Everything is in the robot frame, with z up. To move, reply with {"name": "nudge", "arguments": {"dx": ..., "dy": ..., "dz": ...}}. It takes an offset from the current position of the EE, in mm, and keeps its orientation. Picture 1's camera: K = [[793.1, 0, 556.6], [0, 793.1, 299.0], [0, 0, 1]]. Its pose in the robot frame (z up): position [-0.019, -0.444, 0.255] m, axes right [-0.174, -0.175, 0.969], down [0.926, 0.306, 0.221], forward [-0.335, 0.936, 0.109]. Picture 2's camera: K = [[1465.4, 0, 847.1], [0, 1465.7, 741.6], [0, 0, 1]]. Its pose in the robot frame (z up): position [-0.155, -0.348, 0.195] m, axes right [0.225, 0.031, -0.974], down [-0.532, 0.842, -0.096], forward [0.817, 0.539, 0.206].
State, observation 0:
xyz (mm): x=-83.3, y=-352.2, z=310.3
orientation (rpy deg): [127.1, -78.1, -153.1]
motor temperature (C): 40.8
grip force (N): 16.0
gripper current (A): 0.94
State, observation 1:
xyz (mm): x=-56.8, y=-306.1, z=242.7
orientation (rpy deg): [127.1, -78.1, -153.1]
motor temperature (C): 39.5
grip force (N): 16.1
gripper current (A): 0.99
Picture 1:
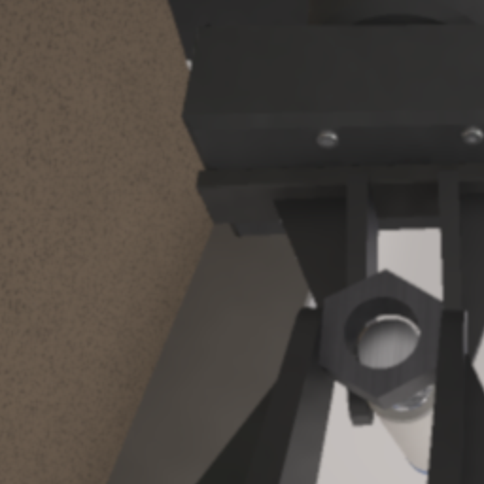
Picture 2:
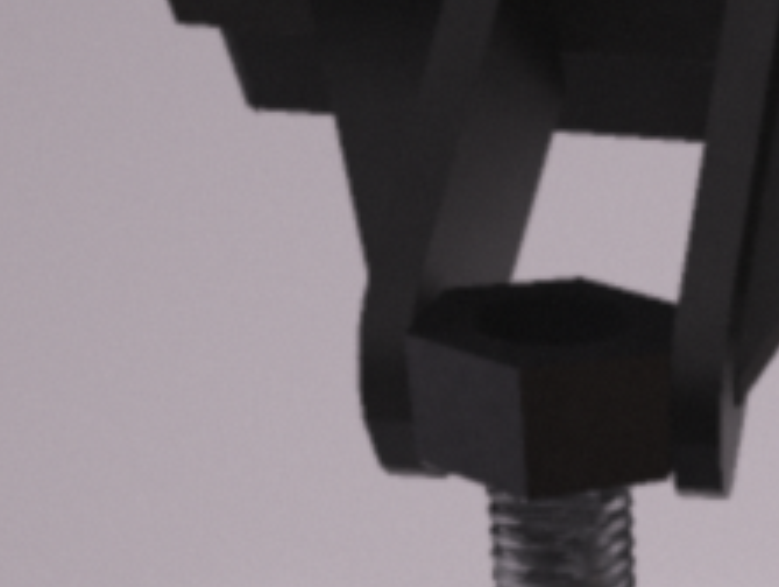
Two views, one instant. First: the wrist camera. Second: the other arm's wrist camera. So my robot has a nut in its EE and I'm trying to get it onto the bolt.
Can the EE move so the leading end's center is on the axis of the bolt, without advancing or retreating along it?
{"name": "nudge", "arguments": {"dx": 0.0, "dy": 0.0, "dz": 0.1}}
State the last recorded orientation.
[127.1, -78.1, -153.1]
